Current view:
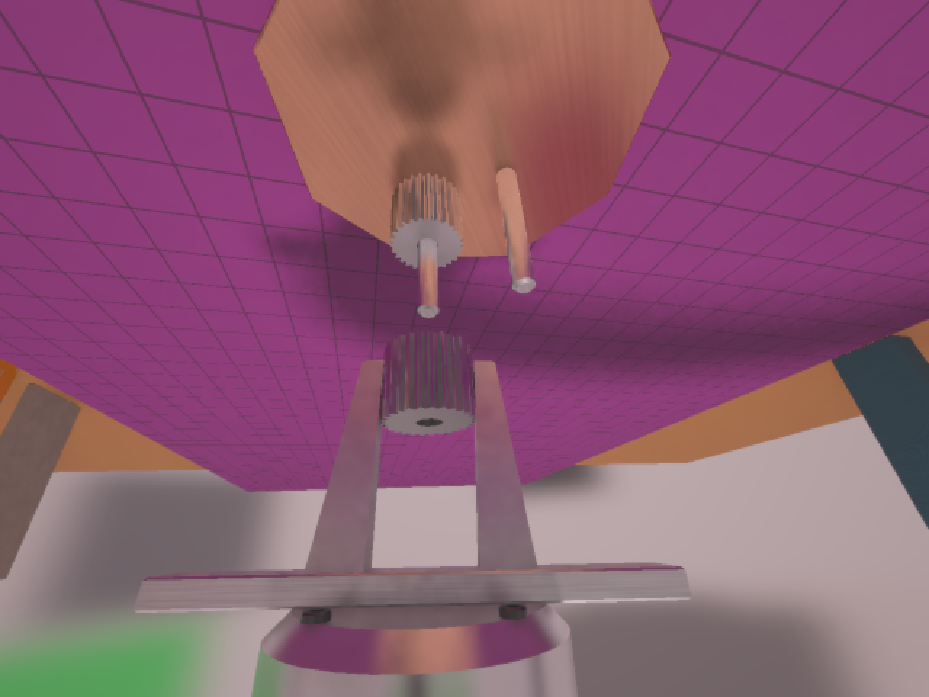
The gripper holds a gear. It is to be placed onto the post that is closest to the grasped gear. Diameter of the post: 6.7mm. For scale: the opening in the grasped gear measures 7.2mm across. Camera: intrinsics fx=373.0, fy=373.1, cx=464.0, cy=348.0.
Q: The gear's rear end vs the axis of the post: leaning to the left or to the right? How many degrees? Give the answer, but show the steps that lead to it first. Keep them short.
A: Leading end at (428,352)
20 mm back along its center line: (429,419)
If it were straight, that would be at (429,419)
The difference has a component of 0.1 px to the left
At about 3.82 px/mm, that's 0.1 / 3.82 = 0.0 mm
Its rear end leans asin(0.0 / 20) = 0° that way
Final answer: 0 deg
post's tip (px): (428,313)
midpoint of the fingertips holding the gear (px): (429,363)
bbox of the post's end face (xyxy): [420, 309, 436, 317]
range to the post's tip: 11.5 cm
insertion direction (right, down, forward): [-0.06, -0.88, 0.47]
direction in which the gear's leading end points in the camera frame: [-0.06, -0.88, 0.46]
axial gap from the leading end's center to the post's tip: 13.2 mm
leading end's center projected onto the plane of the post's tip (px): (427,313)
